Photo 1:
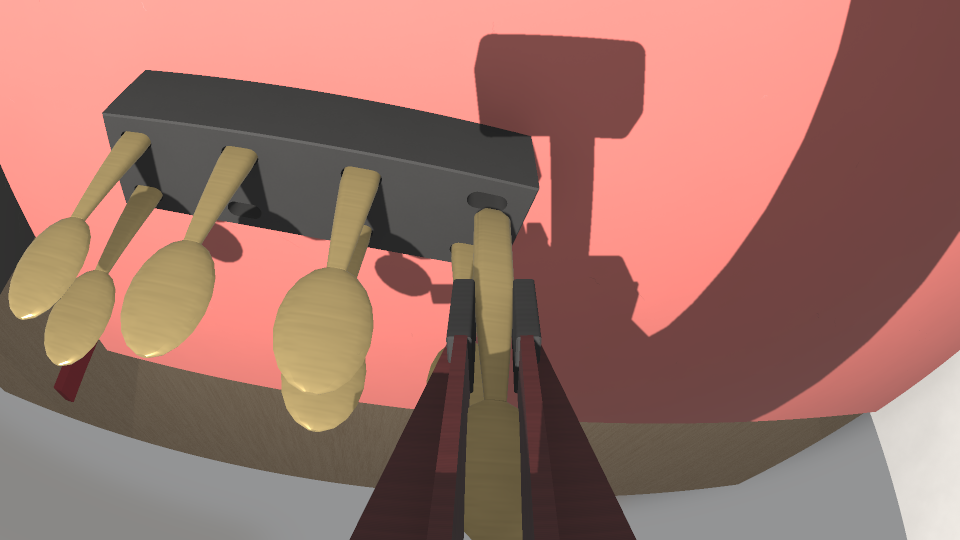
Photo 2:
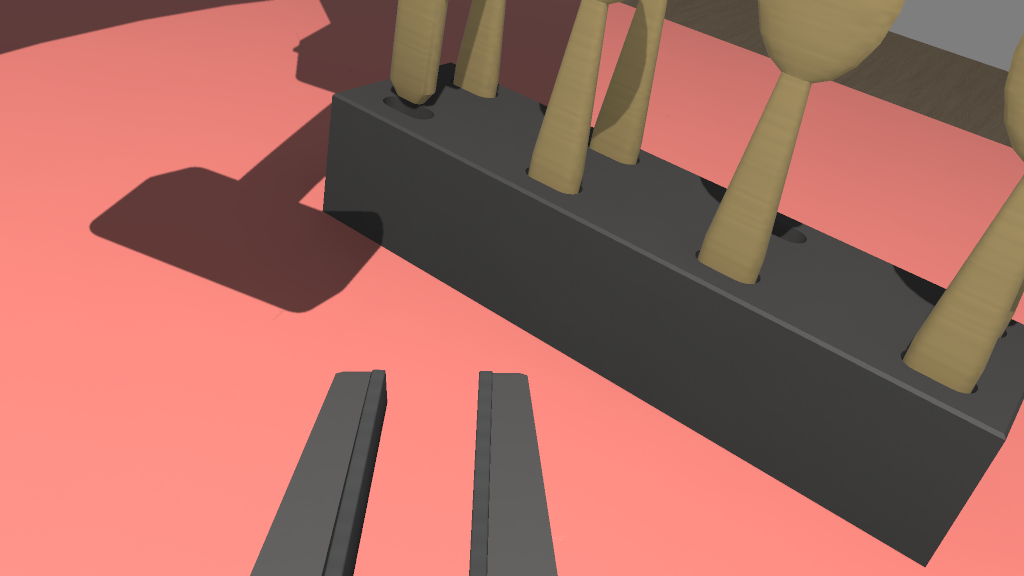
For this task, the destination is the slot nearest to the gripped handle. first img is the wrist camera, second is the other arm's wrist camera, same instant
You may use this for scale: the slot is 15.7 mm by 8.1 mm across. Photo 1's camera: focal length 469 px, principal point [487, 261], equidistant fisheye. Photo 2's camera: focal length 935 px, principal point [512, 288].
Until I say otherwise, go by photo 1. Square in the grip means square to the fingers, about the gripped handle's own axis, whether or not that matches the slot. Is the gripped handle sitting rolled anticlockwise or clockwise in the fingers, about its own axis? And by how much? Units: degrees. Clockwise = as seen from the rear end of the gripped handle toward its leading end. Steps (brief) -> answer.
Across its leading end, its midline runs from [481, 211] to [502, 214]
Square in the fingers, that would run from [481, 213] to [502, 212]
So it's rolled about 14° clockwise
=> 14 deg clockwise
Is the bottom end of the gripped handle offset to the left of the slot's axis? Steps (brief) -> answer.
Leading end at [492, 212], slot at [487, 201]
Gap along the axis ≈ 0.6 mm
Pushed straight in, it lands at [492, 212]
Its miss has a component of 4.6 px to the right
Scale that way ≈ 2.61 px/mm
Offset = 4.6 / 2.61 = 1.8 mm
=> no
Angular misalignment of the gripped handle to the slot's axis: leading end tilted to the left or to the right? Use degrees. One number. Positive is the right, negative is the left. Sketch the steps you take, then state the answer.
Leading end at [492, 212]
50 mm back along its center line: [494, 316]
If it were straight, that would be at [496, 320]
The difference has a component of 1.8 px to the left
At about 3.18 px/mm, that's 1.8 / 3.18 = 0.6 mm
Its rear end leans asin(0.6 / 50) = 1° that way, so its leading end points to the right
=> 1
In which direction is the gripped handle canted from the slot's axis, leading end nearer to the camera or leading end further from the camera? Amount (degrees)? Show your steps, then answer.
Leading end at [492, 212]
50 mm back along its center line: [494, 316]
If it were straight, that would be at [496, 320]
The difference has a component of 4.2 px nearer to the camera
At about 1.79 px/mm, that's 4.2 / 1.79 = 2.3 mm
Its rear end leans asin(2.3 / 50) = 3° that way, so its leading end points further from the camera
=> 3 deg further
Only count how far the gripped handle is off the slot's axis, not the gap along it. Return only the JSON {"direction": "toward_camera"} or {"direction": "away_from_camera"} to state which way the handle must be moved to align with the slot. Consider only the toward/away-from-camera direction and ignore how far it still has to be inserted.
{"direction": "toward_camera"}
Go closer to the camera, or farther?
Closer.
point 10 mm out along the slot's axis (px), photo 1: [487, 219]
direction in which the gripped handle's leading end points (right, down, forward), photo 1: [-0.01, -0.72, 0.69]
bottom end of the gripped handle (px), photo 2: [410, 97]
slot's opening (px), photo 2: [408, 107]
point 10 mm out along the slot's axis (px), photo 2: [413, 72]
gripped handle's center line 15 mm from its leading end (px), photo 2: [417, 45]
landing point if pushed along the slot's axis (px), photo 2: [410, 99]
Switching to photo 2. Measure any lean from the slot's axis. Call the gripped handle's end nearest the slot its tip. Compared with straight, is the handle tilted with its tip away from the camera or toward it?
It's tilted with its tip away from the camera.
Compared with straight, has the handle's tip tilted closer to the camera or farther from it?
Farther from the camera.
